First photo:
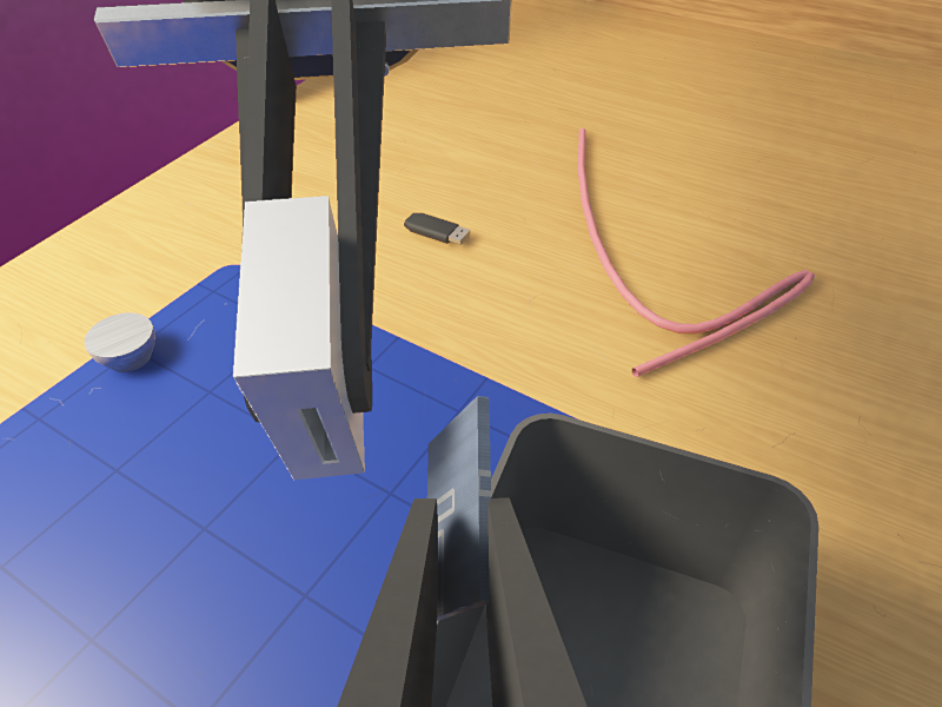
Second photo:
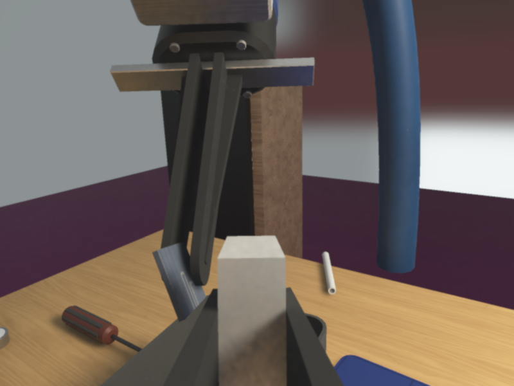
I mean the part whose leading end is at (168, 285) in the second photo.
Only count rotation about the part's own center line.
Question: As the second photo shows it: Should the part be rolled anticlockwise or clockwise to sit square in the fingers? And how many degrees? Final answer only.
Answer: Clockwise, 22°
